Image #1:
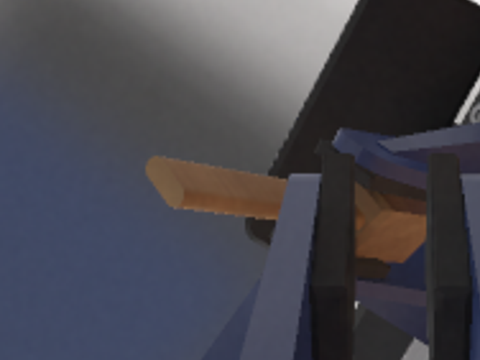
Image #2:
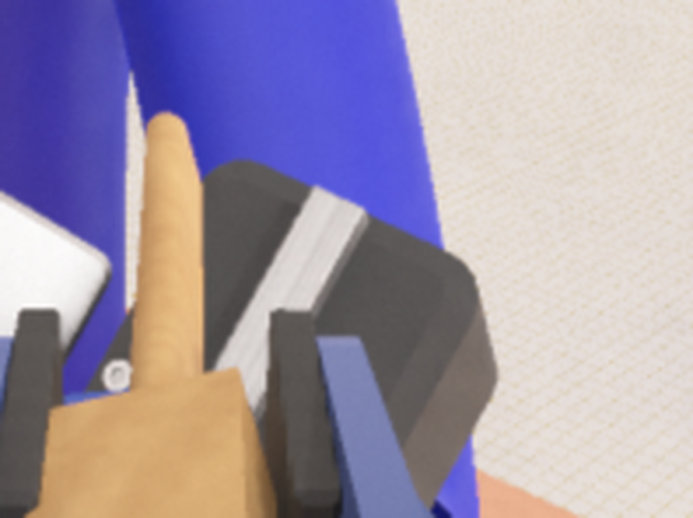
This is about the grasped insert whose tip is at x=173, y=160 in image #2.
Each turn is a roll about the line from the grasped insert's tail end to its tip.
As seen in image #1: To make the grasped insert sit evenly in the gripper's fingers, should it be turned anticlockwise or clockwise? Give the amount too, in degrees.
anticlockwise, 15.3°

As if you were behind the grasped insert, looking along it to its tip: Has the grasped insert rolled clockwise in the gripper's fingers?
no

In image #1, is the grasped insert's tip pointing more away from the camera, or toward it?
toward

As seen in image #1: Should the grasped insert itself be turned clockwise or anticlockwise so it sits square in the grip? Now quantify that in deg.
anticlockwise, 15.3°
